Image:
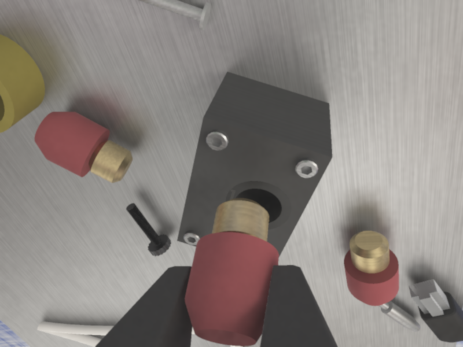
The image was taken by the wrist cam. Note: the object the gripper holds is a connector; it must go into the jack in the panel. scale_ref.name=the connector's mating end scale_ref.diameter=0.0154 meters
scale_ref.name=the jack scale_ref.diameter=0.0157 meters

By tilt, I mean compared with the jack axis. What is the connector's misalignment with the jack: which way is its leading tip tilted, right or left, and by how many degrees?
Left, 4 degrees
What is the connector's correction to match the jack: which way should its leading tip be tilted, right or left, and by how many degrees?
Right, 4 degrees
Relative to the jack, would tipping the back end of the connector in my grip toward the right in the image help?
No
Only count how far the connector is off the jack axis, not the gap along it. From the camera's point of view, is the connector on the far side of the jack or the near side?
The near side
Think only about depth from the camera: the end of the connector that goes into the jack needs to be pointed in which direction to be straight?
Away from the camera
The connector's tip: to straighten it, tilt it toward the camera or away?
Away, by 14°.
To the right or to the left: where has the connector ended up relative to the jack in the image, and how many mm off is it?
To the left, 4 mm
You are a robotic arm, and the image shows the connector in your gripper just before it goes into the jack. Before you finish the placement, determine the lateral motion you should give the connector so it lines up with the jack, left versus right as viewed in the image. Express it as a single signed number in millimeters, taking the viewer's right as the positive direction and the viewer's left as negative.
+4 mm
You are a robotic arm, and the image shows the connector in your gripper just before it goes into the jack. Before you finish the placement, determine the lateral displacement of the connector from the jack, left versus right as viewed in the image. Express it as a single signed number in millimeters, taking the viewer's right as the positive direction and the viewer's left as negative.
-4 mm
